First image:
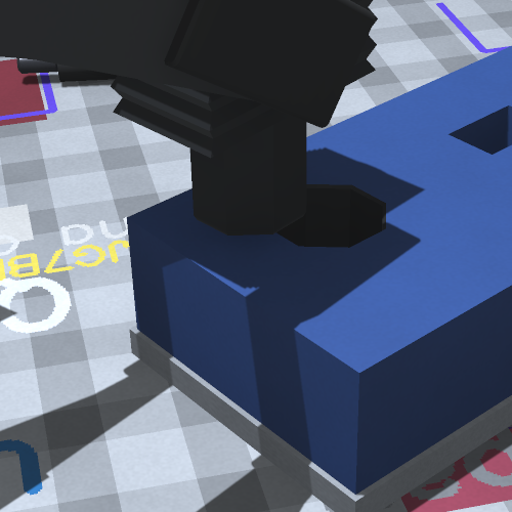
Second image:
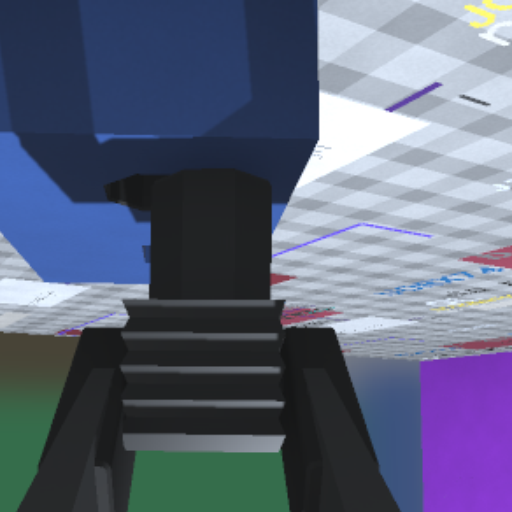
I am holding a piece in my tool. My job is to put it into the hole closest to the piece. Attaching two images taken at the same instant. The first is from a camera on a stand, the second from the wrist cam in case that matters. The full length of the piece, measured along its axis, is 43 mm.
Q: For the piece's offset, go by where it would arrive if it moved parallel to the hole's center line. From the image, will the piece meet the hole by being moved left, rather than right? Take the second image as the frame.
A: Yes
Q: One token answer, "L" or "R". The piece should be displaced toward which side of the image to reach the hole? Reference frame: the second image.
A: L
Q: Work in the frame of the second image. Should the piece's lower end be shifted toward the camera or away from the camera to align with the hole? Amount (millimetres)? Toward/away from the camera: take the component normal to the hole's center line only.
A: 10.2 mm away
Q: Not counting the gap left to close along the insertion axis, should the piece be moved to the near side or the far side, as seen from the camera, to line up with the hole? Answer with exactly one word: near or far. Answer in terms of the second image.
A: far
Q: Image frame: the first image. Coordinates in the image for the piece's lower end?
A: (249, 206)
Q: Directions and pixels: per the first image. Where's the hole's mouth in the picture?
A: (326, 214)
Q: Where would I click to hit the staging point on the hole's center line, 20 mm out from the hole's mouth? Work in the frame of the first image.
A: (327, 112)
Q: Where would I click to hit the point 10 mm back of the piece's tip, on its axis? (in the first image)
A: (248, 156)
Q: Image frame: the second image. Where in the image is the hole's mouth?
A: (163, 194)
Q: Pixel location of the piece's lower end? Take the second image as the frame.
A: (212, 188)
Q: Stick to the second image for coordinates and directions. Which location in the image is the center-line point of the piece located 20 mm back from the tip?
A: (211, 307)
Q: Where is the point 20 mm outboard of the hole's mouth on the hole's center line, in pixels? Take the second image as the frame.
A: (161, 303)
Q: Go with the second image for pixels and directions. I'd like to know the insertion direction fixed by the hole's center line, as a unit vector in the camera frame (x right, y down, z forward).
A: [0.00, -0.99, 0.11]
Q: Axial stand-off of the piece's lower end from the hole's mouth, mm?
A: 2.3 mm
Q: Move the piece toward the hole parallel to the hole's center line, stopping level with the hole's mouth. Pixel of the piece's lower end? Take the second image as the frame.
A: (212, 175)
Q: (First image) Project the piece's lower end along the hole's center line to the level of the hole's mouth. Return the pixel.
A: (249, 217)
